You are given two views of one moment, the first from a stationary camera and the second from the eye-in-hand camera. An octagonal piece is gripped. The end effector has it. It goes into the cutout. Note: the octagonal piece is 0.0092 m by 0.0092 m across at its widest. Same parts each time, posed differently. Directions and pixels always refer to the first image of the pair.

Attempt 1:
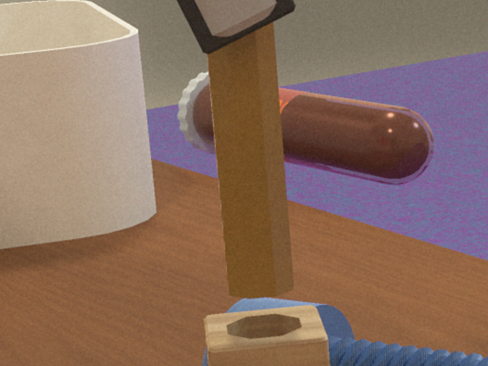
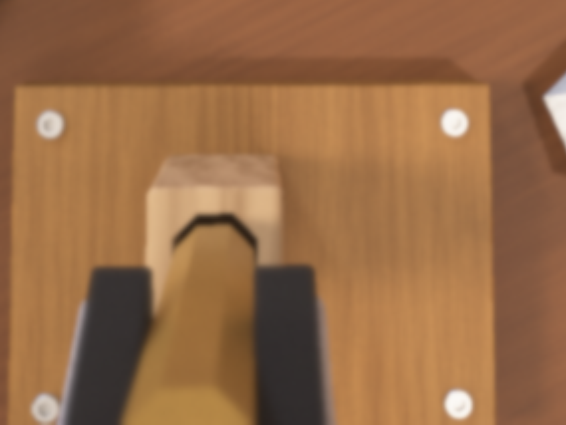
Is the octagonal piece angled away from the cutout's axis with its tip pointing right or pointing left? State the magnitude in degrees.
0.0°
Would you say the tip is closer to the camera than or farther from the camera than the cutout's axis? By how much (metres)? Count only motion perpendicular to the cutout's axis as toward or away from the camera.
0.000 m
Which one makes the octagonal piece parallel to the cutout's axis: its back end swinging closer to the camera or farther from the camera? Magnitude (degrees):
0.0°
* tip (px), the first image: [260, 288]
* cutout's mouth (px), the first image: [263, 326]
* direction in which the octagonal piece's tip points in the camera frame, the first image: [0.08, 0.96, 0.27]

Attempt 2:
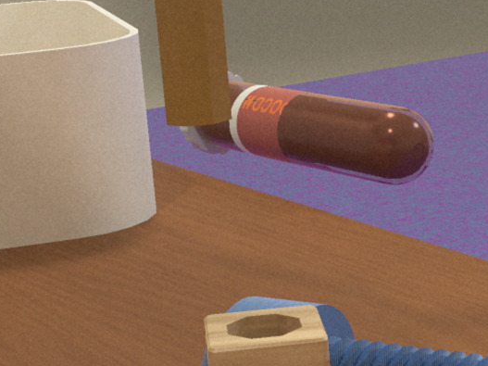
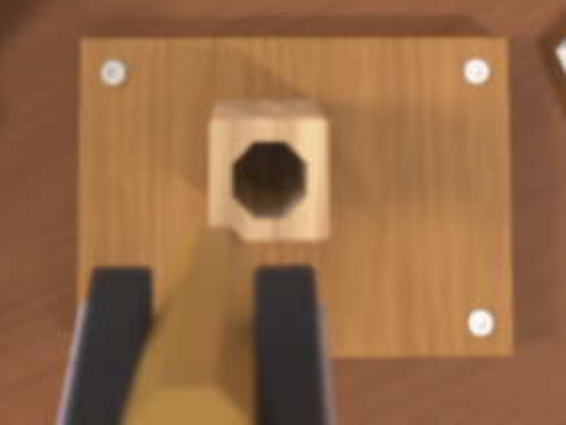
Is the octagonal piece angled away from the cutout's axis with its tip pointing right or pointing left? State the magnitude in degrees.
0.0°
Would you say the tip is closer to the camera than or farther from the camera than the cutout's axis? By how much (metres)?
farther, 0.007 m
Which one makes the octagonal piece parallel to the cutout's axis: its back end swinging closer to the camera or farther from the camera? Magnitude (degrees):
0.0°
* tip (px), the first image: [198, 119]
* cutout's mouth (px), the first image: [263, 326]
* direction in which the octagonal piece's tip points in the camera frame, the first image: [0.08, 0.96, 0.27]

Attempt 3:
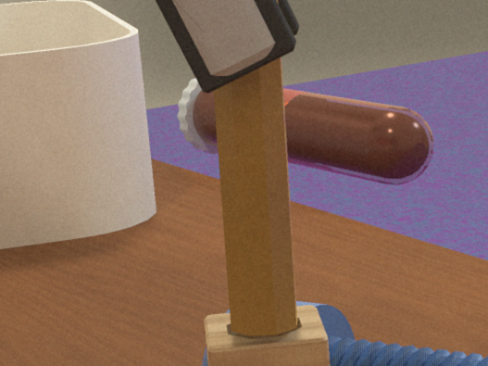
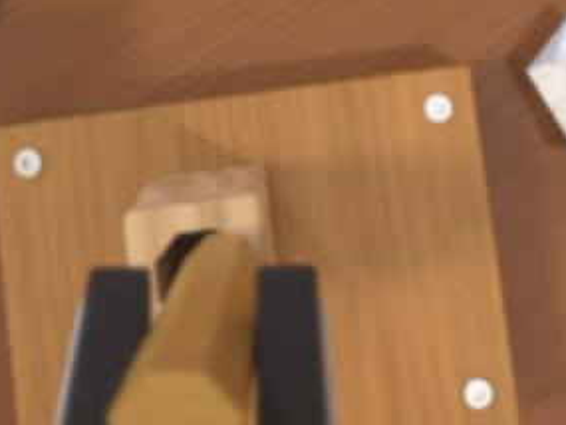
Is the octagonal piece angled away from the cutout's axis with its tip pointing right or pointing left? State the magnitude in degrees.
left, 0.9°
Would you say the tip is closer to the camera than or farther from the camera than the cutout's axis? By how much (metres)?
closer, 0.003 m
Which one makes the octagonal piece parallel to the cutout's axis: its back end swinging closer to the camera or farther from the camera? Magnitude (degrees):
closer, 0.9°
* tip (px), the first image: [264, 325]
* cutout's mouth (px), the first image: [263, 326]
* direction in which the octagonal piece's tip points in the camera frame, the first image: [0.06, 0.96, 0.26]

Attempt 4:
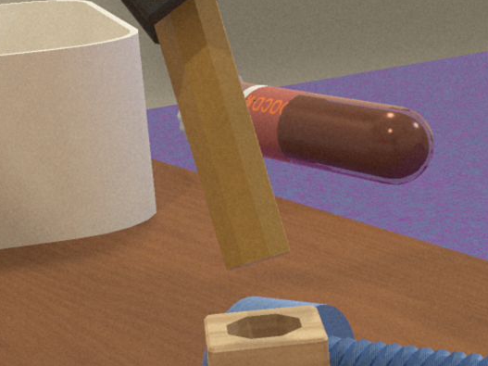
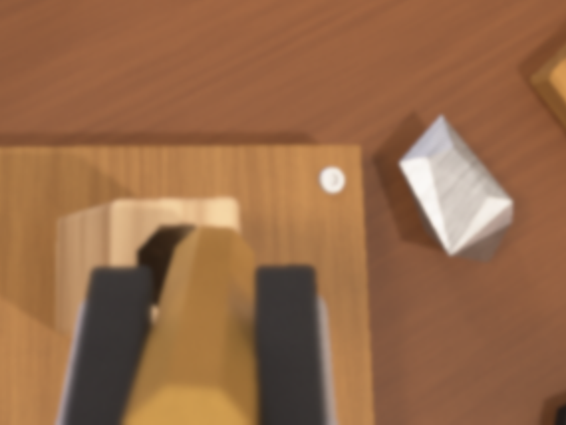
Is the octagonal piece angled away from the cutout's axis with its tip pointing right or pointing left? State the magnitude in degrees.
right, 11.6°
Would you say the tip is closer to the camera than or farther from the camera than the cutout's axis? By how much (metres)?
closer, 0.002 m
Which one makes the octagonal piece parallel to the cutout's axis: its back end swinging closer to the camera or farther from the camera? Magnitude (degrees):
closer, 17.1°
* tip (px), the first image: [258, 261]
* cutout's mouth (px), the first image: [263, 326]
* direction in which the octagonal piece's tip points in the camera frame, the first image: [0.28, 0.96, -0.02]
